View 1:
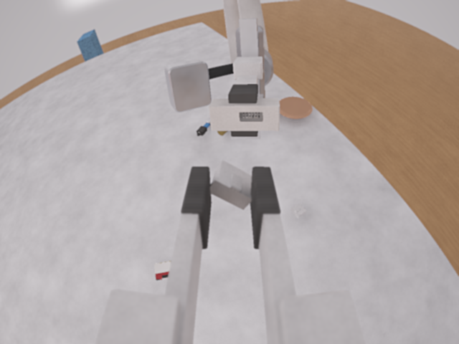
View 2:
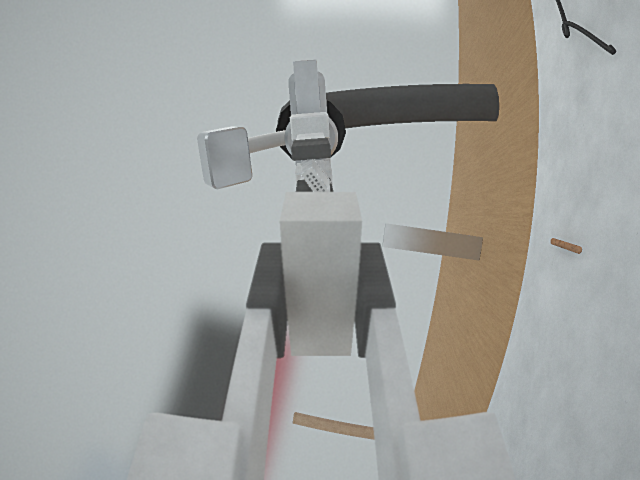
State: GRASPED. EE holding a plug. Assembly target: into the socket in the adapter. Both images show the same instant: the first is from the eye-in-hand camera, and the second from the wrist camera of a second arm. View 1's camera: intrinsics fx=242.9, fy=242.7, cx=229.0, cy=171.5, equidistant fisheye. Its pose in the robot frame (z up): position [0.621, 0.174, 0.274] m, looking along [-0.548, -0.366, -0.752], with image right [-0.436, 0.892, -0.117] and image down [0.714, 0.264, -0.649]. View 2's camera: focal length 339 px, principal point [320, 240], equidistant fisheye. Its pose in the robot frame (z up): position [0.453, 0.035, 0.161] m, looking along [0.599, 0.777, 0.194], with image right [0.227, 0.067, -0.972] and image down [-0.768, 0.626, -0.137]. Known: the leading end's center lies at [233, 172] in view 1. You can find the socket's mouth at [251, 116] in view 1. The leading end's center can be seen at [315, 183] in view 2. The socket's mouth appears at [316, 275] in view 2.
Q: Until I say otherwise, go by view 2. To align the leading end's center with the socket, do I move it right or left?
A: Right
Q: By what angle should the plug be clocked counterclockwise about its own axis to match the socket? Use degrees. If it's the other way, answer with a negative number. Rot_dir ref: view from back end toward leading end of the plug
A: 34
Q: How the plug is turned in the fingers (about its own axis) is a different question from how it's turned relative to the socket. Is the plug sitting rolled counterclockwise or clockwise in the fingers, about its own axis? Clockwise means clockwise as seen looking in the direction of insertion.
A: Clockwise
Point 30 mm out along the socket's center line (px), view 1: [247, 138]
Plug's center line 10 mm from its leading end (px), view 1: [231, 187]
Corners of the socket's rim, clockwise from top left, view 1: [239, 112], [262, 112], [263, 121], [239, 121]
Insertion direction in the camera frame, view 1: [0.14, -0.59, 0.80]
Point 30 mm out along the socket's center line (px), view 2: [317, 225]
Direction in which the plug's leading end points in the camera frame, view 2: [0.00, 0.52, -0.86]
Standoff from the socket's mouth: 63 mm
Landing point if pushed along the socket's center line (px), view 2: [312, 266]
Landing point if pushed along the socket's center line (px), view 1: [245, 115]
